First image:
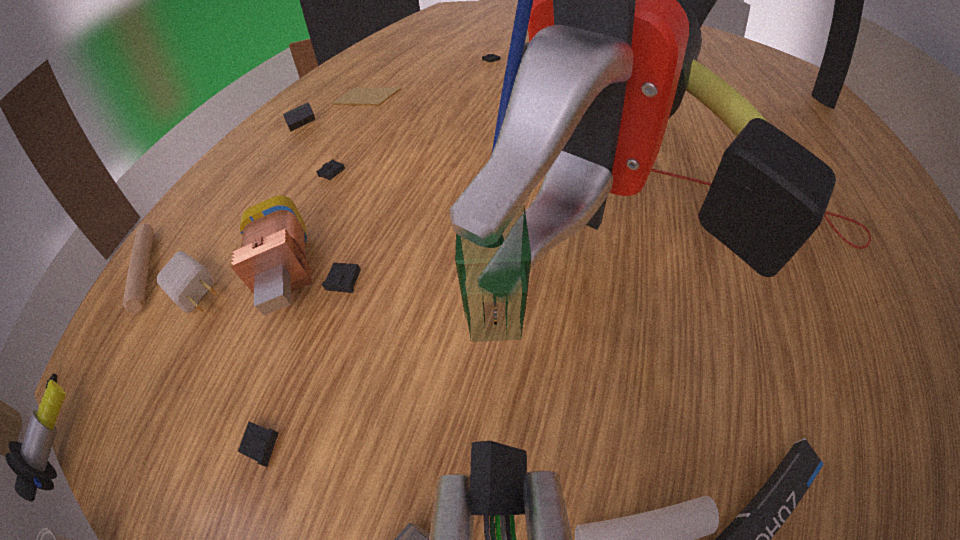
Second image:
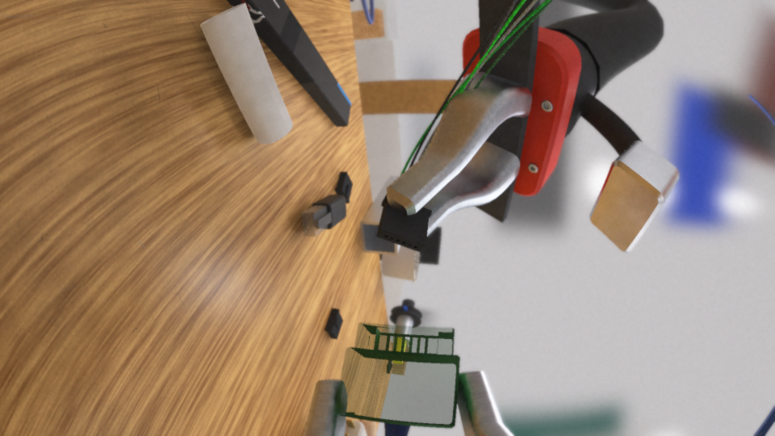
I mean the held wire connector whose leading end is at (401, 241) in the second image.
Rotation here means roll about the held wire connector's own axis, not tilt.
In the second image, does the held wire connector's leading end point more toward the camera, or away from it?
Toward
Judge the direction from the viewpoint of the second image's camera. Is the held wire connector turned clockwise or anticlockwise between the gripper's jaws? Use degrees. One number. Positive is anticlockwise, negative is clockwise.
-30.9
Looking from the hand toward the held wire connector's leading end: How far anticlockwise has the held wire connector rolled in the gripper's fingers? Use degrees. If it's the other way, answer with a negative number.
+30.9
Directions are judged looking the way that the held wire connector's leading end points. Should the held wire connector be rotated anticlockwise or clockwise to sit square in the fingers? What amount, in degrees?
30.9 degrees clockwise
